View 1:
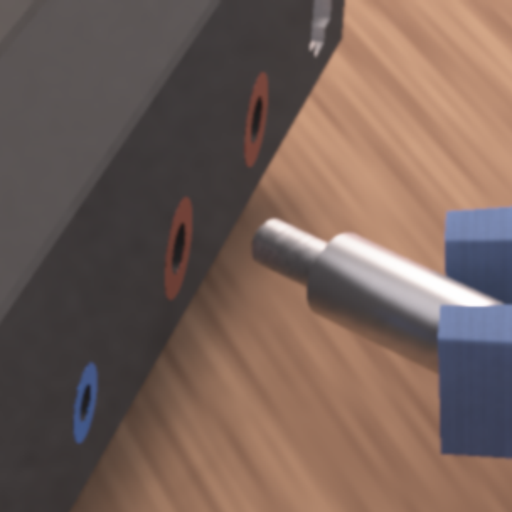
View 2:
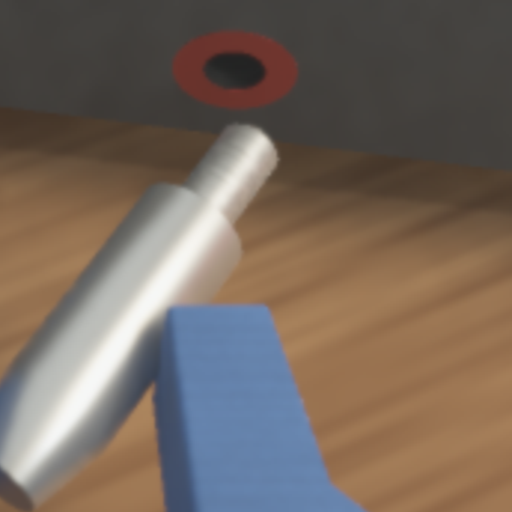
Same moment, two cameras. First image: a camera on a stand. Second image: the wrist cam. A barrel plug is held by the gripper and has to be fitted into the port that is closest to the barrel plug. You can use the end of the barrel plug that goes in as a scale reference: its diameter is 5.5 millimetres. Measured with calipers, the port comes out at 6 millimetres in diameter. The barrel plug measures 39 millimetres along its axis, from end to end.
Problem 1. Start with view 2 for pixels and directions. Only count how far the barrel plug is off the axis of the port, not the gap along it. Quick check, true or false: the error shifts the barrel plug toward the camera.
True
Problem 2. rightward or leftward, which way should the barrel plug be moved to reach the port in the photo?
leftward
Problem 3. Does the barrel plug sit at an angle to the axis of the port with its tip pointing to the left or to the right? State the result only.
right
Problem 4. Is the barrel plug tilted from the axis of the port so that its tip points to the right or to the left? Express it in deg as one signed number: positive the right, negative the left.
+29
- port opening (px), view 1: (178, 248)
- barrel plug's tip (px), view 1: (263, 239)
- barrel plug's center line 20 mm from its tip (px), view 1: (398, 304)
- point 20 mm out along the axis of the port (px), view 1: (350, 275)
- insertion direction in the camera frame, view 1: [-0.95, -0.17, 0.25]
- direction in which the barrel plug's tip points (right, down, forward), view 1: [-0.69, -0.40, 0.60]
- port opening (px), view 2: (234, 70)
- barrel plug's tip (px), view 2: (255, 141)
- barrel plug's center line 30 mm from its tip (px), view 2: (66, 393)
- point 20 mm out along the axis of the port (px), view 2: (229, 251)
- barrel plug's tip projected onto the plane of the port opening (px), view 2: (256, 60)
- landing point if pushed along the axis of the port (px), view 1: (183, 227)
